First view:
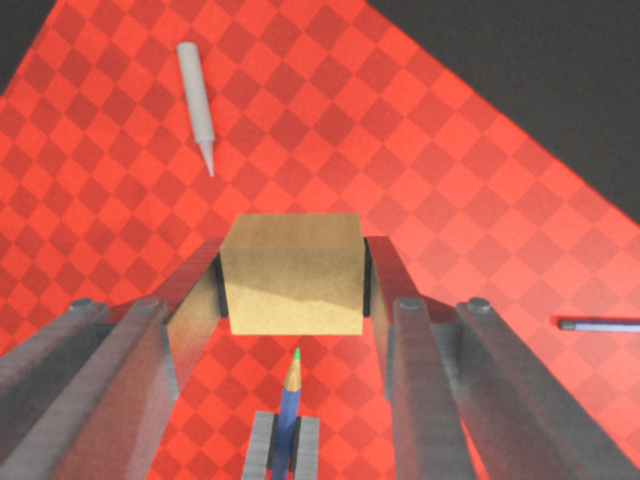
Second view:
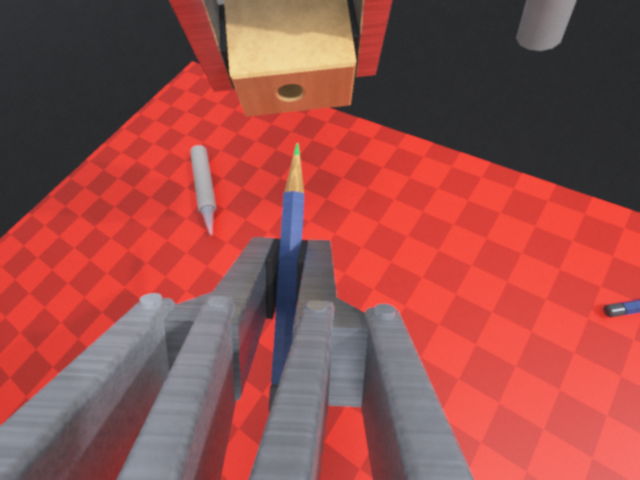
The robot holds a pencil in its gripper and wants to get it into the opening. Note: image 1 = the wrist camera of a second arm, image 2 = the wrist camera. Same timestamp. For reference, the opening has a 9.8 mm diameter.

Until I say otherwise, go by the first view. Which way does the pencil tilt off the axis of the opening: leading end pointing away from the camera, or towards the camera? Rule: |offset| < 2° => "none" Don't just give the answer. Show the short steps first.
Leading end at (297,348)
50 mm back along its center line: (285,432)
If it were straight, that would be at (302,433)
The difference has a component of 1.5 px away from the camera
At about 1.93 px/mm, that's 1.5 / 1.93 = 0.8 mm
Its back end leans asin(0.8 / 50) = 1° that way, so its leading end points towards the camera
=> none
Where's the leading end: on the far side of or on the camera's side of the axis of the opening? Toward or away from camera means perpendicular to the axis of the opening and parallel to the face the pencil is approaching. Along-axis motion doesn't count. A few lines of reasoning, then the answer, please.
The first view: leading end at (297,348), opening at (294,313)
The second view: leading end at (297,143), opening at (290,93)
Let g be the gap along the axis, d the offset away from the first view's camera, and s the offset to the right in the first view
s ≈ 0.7 mm
In the first view it looks 13.8 mm out along the axis: 0.8 g - 0.59 d = 13.8
In the second view it looks 18.0 mm out along the axis: 0.84 g + 0.53 d + 0.06 s = 18.0
Solving: g = 19.5 mm, d = 3.0 mm
=> Far side
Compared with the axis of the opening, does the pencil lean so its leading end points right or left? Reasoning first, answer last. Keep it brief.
Leading end at (297,348)
50 mm back along its center line: (285,432)
If it were straight, that would be at (302,433)
The difference has a component of 17.5 px left
At about 2.21 px/mm, that's 17.5 / 2.21 = 7.9 mm
Its back end leans asin(7.9 / 50) = 9° that way, so its leading end points right
=> Right
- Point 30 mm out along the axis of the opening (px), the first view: (297,373)
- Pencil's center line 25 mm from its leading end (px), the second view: (293,207)
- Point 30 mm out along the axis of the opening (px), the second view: (299,167)
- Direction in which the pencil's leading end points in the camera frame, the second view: [0.04, -0.98, 0.20]
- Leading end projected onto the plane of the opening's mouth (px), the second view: (292,97)
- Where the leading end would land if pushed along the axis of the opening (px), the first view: (295,308)
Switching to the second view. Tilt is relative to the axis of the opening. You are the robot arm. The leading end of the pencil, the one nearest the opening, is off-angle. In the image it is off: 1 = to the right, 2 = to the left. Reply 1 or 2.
1
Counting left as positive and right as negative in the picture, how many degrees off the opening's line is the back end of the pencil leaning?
9°
